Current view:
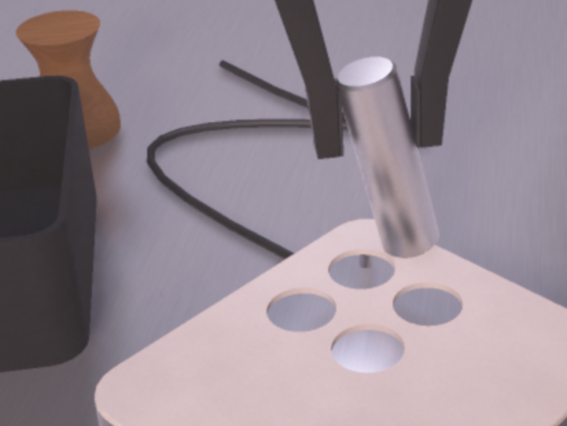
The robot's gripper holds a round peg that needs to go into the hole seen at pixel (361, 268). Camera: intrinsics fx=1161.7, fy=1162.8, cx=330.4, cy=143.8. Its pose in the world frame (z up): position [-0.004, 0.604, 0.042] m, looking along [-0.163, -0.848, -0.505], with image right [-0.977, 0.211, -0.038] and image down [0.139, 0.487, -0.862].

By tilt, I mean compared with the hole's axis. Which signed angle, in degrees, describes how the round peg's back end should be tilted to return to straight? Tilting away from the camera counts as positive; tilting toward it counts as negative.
+2°

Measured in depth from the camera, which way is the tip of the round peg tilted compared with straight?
Away from the camera

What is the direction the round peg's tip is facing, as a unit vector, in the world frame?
[-0.21, 0.02, -0.98]

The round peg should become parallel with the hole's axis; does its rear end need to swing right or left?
Right

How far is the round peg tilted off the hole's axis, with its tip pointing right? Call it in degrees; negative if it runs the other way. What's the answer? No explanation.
12

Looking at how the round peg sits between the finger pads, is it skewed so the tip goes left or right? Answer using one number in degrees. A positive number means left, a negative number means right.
-12

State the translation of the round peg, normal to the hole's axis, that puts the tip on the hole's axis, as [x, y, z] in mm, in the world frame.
[19.5, 8.0, 0.0]

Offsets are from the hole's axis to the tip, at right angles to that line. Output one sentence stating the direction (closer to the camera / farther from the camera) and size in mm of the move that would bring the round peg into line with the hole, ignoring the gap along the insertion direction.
Move it 12 mm closer to the camera.

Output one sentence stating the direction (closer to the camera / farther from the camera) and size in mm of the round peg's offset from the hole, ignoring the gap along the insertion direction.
The round peg is 12 mm farther from the camera.

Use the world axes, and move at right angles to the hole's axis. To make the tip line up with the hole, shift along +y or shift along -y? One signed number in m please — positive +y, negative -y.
0.008
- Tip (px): (411, 241)
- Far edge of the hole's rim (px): (361, 249)
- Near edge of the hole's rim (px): (361, 289)
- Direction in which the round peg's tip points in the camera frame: [0.25, 0.82, 0.51]
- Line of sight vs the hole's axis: 54 degrees
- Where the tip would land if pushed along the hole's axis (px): (411, 246)
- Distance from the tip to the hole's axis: 0.021 m
